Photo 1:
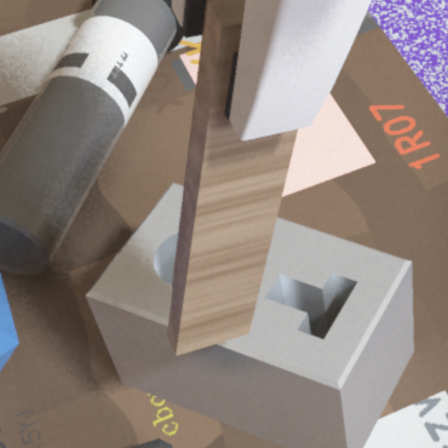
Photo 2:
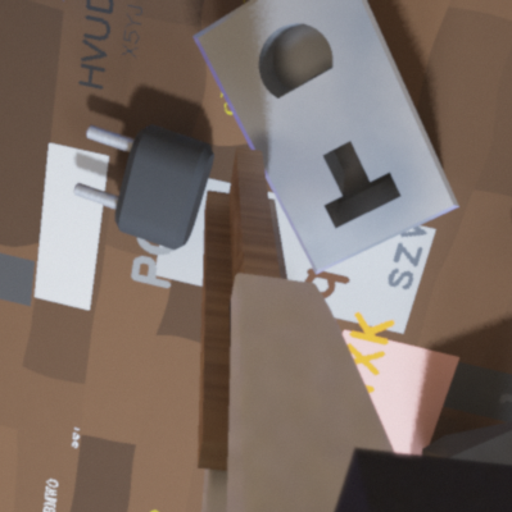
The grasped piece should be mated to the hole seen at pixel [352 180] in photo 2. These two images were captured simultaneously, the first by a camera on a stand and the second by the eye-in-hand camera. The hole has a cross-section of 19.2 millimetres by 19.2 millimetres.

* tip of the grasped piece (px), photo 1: (198, 313)
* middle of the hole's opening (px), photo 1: (306, 297)
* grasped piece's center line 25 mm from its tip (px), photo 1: (208, 250)
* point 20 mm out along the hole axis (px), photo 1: (298, 246)
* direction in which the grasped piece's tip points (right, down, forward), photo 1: [-0.24, 0.55, 0.80]
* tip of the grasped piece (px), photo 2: (243, 182)
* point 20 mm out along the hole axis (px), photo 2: (351, 194)
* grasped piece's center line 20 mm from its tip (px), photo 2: (245, 214)
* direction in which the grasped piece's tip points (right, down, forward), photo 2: [0.00, -0.57, 0.82]
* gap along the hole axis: 14.9 mm
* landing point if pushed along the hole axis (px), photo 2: (251, 173)
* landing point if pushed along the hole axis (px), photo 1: (209, 349)
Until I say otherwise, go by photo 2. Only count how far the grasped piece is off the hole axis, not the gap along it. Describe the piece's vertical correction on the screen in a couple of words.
Move it down
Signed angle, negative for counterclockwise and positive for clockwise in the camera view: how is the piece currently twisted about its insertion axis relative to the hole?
39°
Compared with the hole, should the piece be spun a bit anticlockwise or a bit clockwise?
anticlockwise
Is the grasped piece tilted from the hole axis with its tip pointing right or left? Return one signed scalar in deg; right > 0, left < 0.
-10
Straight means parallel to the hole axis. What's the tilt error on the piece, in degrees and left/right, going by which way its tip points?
10° left
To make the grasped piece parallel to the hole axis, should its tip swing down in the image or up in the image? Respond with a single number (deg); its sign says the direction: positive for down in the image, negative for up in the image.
+11
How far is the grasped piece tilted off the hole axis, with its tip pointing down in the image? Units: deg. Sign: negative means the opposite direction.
-11
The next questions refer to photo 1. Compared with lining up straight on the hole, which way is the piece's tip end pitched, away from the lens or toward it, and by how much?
Away from the lens, 7°
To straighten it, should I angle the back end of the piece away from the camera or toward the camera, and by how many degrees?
Away from the camera, 7 degrees
